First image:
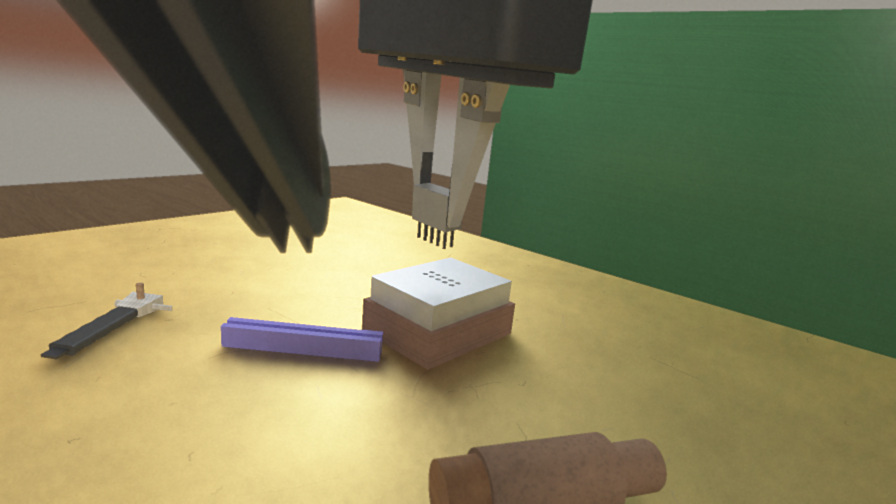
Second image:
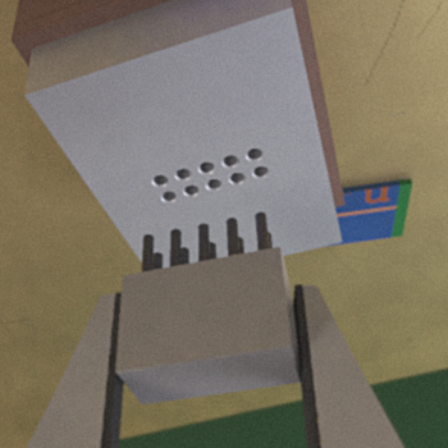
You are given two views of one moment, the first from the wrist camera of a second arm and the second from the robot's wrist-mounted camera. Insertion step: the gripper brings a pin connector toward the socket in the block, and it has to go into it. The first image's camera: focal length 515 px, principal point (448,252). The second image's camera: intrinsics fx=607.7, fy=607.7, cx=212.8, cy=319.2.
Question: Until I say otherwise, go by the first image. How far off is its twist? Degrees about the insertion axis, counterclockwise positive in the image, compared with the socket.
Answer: -3
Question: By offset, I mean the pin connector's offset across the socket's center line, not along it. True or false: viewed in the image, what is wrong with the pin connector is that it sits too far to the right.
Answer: False
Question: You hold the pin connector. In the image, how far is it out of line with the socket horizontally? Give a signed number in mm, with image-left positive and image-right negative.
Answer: +5 mm
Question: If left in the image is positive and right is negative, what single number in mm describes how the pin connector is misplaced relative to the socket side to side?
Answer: +5 mm
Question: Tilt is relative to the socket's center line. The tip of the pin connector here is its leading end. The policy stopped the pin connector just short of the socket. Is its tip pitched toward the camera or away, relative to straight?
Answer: Its tip is pitched away from the camera.
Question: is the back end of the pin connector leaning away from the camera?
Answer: no
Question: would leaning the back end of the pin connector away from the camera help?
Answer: yes
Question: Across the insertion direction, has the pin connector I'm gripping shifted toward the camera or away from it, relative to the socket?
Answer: It has shifted toward the camera.
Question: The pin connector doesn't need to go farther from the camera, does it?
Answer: Yes, it does.
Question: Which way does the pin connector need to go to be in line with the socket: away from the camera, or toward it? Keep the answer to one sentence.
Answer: It needs to go away from the camera.
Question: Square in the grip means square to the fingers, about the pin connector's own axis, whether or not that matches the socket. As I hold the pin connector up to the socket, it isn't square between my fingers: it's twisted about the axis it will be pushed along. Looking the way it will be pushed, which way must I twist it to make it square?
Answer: Clockwise
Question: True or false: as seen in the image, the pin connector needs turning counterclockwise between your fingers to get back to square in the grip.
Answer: False
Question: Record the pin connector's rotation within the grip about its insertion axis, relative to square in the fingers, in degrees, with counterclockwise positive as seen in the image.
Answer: +11°
